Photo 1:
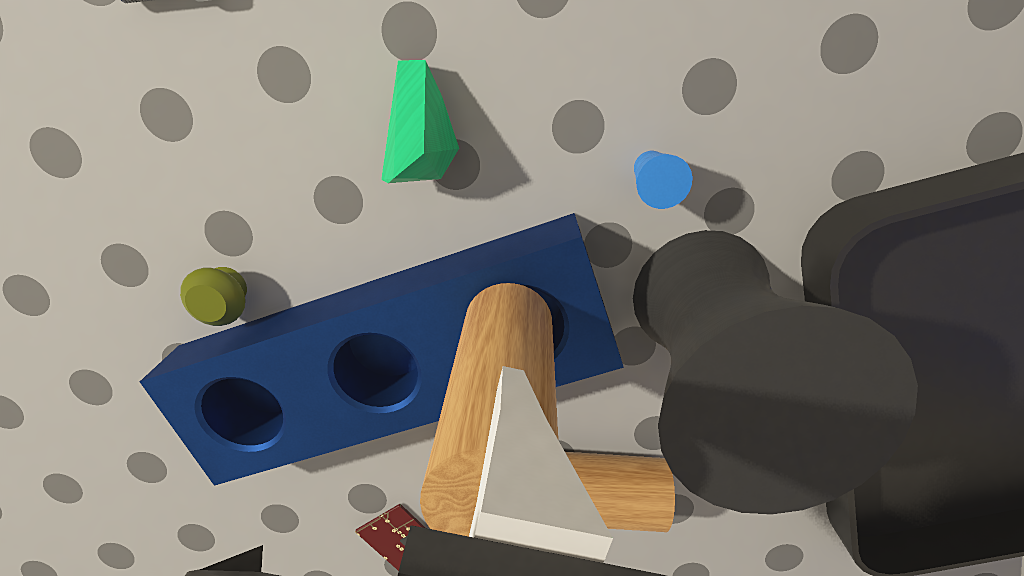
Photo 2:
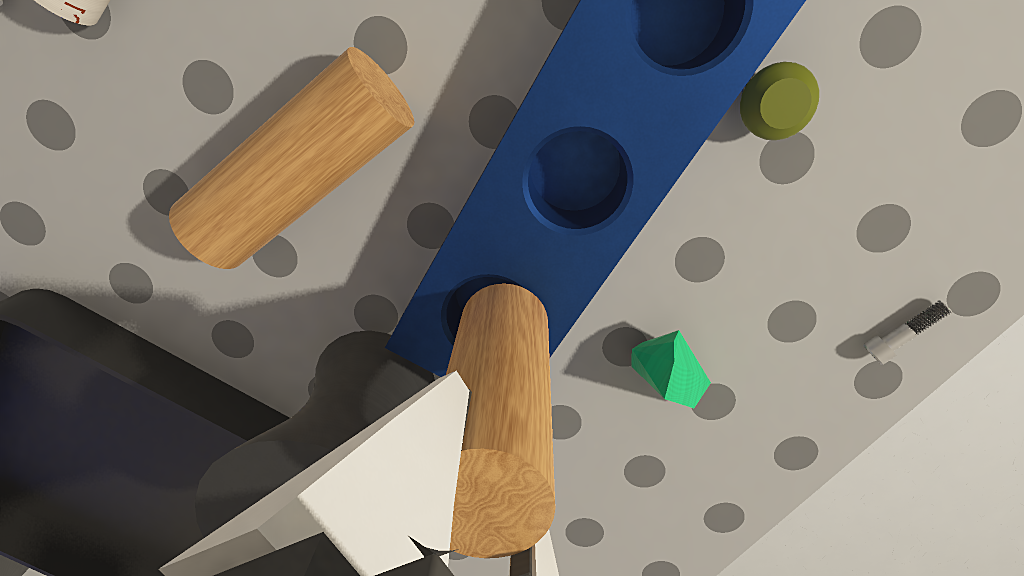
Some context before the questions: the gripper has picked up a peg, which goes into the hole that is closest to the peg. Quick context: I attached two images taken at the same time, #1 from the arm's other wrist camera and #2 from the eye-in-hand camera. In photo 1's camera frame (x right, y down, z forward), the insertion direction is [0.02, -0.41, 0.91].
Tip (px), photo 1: (508, 323)
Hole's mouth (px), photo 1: (520, 329)
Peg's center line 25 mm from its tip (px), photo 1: (504, 362)
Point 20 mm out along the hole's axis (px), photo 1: (520, 360)
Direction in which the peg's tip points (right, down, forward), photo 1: [0.04, -0.39, 0.92]
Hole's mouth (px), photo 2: (489, 319)
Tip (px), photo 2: (504, 323)
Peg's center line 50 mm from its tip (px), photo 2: (494, 414)
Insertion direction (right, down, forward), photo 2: [0.07, -0.40, 0.91]
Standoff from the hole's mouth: 2 mm
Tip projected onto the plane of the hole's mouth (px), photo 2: (505, 320)
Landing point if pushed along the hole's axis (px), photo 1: (508, 320)
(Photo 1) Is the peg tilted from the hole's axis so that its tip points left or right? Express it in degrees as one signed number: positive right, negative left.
1.4
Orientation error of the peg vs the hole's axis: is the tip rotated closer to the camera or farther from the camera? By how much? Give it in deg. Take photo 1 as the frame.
Farther, 0.6 degrees
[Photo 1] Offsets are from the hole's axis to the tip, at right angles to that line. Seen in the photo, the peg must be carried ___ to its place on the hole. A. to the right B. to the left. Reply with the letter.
A
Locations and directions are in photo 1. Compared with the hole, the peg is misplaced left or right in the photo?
Left
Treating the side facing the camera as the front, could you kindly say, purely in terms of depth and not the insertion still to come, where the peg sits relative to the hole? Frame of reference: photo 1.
In front of it
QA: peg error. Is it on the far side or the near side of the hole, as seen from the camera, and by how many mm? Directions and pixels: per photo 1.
Near side, 3 mm
